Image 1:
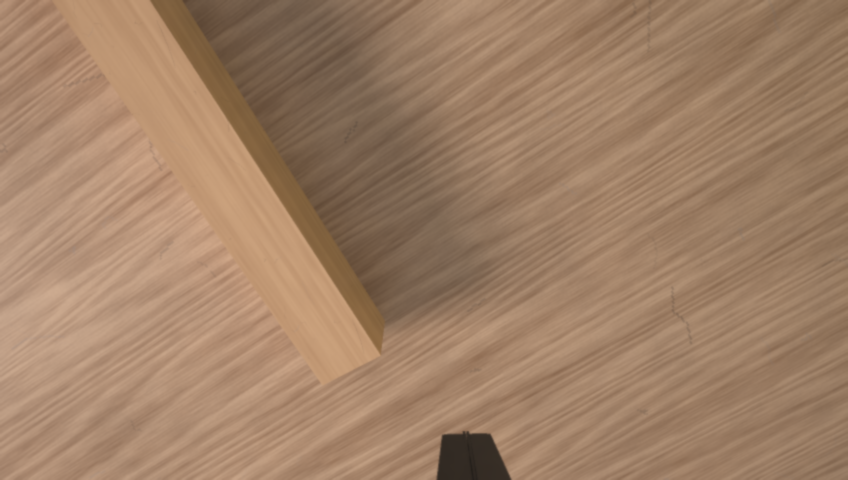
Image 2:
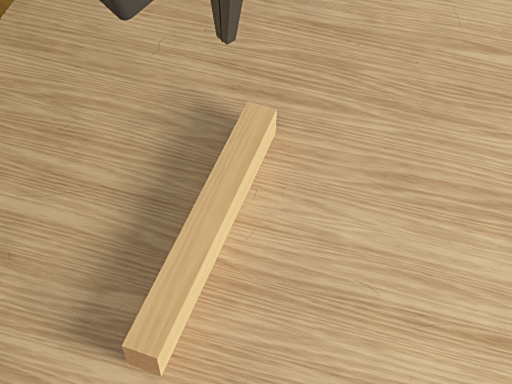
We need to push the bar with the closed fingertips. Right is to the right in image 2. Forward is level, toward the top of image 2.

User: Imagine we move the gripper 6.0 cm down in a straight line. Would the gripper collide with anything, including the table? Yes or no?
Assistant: No
